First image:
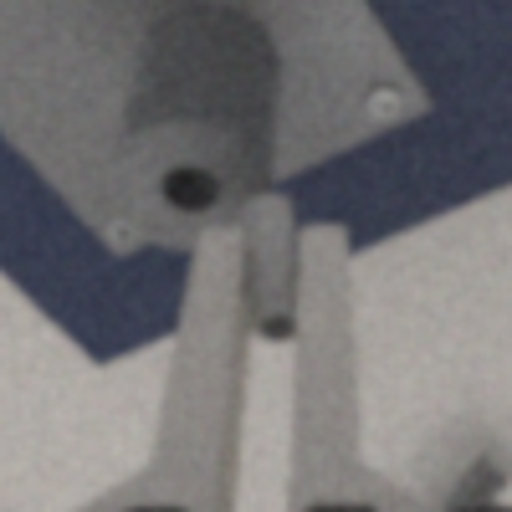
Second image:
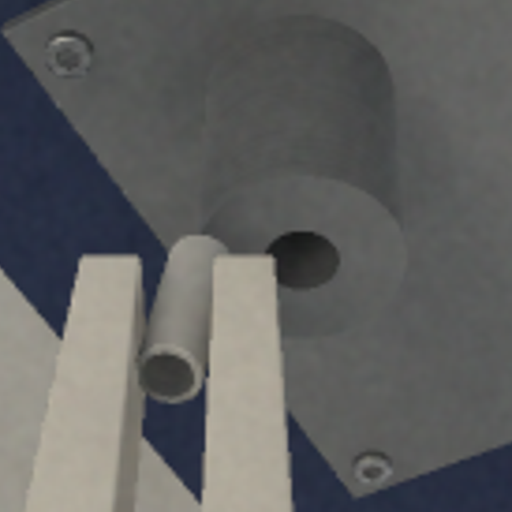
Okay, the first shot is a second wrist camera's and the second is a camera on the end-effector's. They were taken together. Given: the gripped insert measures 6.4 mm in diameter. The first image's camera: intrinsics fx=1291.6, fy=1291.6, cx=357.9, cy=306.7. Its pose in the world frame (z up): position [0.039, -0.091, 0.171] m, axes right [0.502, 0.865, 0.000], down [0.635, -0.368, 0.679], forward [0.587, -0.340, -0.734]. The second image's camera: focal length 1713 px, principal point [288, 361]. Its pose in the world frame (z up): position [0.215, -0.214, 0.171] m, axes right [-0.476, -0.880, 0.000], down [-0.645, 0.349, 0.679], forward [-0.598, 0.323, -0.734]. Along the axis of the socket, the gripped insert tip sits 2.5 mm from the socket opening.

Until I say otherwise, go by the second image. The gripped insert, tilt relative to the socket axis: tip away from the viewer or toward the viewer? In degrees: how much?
Away, 8 deg
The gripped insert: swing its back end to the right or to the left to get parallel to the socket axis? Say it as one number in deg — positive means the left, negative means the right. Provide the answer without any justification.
-6
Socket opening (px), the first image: [190, 189]
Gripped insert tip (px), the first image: [267, 210]
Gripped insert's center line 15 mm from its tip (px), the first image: [275, 298]
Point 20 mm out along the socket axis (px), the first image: [174, 291]
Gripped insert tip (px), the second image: [200, 262]
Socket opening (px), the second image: [301, 260]
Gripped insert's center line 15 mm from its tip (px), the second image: [176, 346]
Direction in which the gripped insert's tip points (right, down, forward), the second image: [0.11, -0.57, 0.81]
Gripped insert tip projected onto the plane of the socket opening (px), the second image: [201, 246]
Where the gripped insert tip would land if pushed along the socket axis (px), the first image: [268, 198]
